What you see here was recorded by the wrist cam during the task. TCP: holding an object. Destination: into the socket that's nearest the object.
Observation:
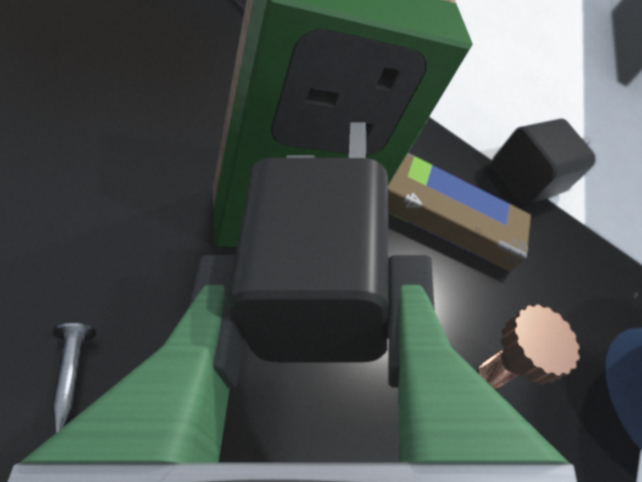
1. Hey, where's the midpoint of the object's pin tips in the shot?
(327, 158)
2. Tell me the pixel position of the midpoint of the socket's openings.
(345, 102)
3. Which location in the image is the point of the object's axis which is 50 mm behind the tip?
(315, 310)
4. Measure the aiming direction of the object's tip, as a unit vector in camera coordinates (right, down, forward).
[0.00, -0.83, 0.55]
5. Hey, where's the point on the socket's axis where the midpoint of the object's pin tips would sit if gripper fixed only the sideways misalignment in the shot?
(355, 146)
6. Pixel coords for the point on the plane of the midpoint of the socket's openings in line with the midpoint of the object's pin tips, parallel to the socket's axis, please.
(319, 114)
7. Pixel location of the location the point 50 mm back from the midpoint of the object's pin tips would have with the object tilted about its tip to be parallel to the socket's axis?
(353, 313)
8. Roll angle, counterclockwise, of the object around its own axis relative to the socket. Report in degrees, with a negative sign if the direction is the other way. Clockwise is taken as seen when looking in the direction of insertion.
21.4
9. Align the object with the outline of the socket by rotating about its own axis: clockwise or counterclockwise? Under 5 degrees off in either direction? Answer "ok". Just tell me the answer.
clockwise
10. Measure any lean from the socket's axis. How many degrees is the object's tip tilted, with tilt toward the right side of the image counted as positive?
10.0°
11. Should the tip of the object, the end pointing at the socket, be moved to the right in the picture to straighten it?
No
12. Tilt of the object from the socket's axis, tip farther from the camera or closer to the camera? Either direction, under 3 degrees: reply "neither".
farther
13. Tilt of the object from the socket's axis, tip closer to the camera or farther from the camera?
farther
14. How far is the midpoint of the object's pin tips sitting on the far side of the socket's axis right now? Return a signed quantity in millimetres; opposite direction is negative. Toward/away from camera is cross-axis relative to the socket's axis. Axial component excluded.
3.0
